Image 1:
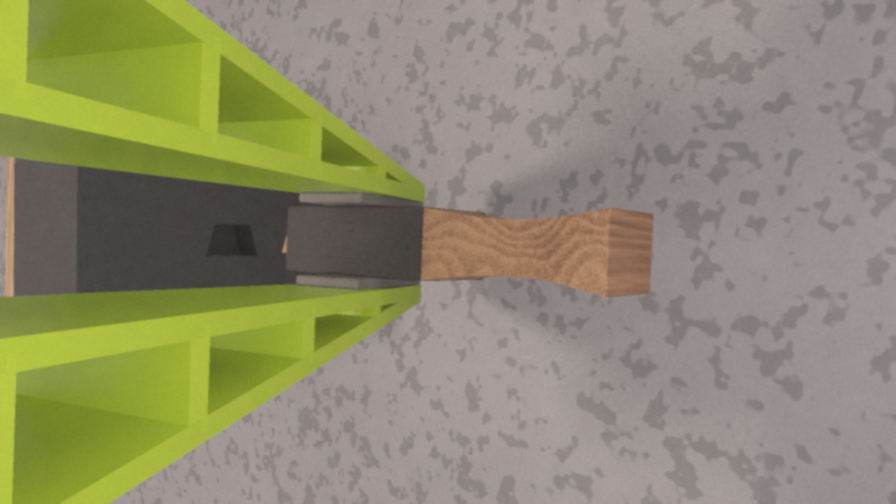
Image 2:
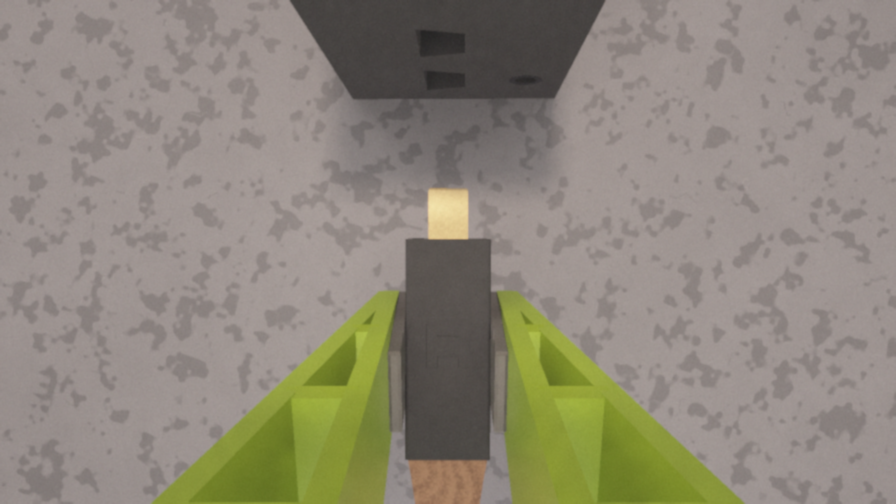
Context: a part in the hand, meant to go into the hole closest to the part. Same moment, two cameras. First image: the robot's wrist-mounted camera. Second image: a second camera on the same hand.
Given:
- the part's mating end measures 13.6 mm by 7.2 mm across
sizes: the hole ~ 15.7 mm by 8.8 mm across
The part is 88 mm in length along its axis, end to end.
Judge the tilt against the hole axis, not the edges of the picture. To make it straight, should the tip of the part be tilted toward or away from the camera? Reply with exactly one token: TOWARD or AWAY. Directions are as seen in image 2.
AWAY

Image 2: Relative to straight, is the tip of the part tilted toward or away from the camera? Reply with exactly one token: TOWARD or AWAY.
TOWARD

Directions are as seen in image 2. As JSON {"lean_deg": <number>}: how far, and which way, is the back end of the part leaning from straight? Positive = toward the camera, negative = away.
{"lean_deg": -3}

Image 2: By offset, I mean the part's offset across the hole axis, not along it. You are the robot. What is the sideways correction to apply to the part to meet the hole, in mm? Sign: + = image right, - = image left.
-1.4 mm

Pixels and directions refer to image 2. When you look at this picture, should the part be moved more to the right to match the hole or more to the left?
left

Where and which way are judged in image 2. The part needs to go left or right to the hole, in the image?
Left

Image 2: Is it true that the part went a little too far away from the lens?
Yes
